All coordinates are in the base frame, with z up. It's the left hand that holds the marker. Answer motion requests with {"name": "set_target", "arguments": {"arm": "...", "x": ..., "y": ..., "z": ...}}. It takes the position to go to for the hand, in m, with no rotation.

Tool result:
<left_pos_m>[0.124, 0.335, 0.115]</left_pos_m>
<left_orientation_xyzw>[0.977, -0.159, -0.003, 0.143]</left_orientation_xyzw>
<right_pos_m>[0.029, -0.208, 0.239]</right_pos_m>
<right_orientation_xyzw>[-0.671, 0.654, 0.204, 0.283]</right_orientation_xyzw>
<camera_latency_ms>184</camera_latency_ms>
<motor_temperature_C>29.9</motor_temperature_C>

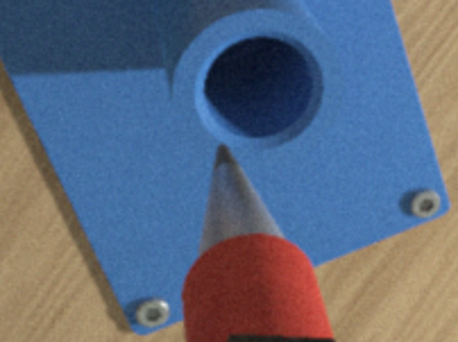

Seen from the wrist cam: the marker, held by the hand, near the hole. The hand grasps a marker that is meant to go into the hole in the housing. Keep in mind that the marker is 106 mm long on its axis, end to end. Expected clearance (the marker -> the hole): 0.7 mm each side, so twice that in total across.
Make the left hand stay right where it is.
{"name": "set_target", "arguments": {"arm": "left", "x": 0.124, "y": 0.335, "z": 0.115}}
